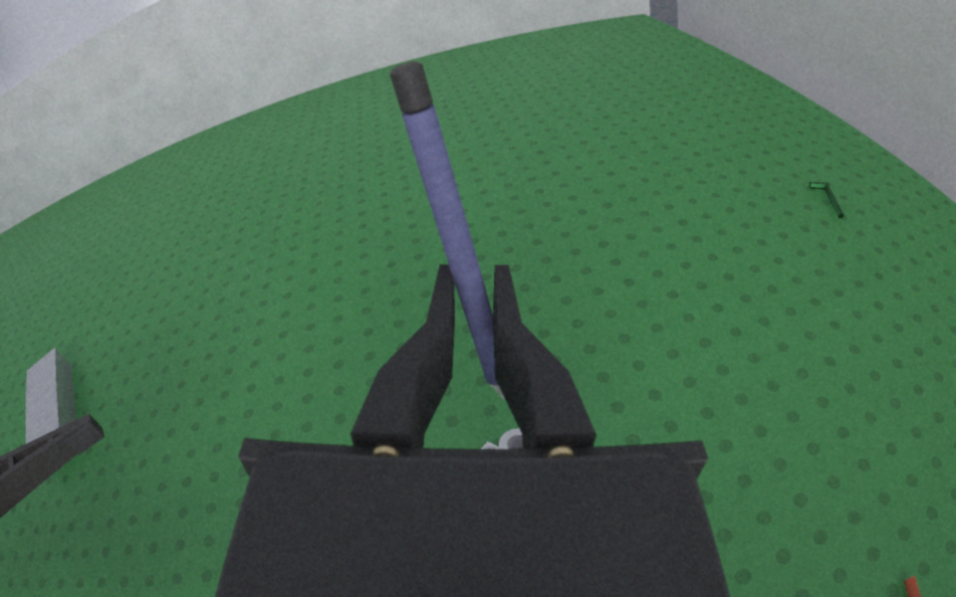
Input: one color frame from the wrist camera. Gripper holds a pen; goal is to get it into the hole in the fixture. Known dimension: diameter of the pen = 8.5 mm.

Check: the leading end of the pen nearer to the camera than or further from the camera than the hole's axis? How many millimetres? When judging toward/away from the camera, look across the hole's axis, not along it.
2.3 mm further
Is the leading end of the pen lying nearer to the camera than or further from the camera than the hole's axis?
further
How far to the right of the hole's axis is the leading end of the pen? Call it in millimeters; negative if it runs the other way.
-3.9
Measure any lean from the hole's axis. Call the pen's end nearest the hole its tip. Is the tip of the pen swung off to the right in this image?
Yes.
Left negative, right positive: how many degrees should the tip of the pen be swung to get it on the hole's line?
-7°
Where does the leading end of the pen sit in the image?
(504, 398)
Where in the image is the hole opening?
(518, 443)
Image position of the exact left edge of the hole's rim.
(506, 444)
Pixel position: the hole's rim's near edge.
(519, 452)
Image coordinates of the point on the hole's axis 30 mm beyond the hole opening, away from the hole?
(514, 393)
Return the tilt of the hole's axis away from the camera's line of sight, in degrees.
37
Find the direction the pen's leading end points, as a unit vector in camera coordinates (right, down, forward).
[0.23, 0.78, 0.59]
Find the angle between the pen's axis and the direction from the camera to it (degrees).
43
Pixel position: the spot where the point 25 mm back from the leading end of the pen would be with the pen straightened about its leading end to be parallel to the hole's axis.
(498, 349)
